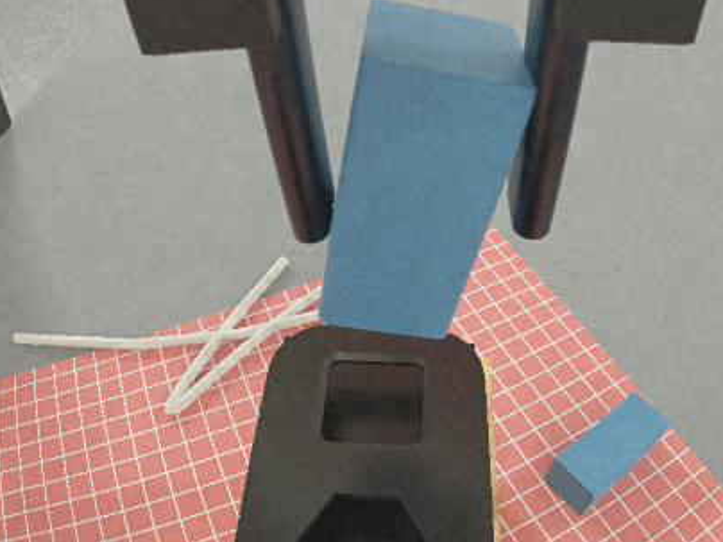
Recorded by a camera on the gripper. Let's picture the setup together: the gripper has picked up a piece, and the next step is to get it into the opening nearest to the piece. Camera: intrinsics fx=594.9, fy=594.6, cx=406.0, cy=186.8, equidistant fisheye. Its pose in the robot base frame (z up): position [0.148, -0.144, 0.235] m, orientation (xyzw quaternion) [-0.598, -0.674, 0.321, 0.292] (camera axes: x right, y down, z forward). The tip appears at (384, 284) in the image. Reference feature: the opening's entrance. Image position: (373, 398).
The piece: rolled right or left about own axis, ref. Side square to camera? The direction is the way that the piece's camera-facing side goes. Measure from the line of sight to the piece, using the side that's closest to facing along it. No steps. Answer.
right
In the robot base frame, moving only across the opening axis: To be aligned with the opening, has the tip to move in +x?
no
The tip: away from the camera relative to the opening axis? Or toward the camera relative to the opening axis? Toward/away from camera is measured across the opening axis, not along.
toward
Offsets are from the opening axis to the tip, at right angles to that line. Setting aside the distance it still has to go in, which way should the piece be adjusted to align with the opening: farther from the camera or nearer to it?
Farther
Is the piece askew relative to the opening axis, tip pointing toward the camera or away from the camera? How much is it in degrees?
toward, 1.2°
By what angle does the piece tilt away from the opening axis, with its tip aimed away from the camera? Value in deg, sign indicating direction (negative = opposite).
-1.2
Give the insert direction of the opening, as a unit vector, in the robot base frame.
[0.00, 0.00, -1.00]
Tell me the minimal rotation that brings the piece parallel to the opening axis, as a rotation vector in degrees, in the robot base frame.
[11, 3, 0]
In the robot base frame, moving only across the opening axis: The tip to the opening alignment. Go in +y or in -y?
-y
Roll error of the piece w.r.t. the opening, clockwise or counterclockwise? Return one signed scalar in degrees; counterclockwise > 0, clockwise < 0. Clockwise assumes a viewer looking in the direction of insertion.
1.3
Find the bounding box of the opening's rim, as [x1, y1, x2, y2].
[318, 356, 423, 443]
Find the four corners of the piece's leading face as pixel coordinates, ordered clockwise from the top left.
(329, 234), (442, 251), (447, 340), (316, 322)
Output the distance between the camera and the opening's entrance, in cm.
15.4 cm
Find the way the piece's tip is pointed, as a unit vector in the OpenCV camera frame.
[-0.20, 0.79, 0.59]
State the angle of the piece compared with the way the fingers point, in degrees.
16.6°
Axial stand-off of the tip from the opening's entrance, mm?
49.0 mm
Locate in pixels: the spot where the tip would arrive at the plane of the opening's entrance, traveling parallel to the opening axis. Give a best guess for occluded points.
(388, 414)
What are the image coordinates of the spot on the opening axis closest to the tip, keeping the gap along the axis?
(365, 265)
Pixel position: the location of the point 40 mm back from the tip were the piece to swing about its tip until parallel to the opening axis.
(381, 95)
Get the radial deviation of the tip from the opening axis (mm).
6.2 mm
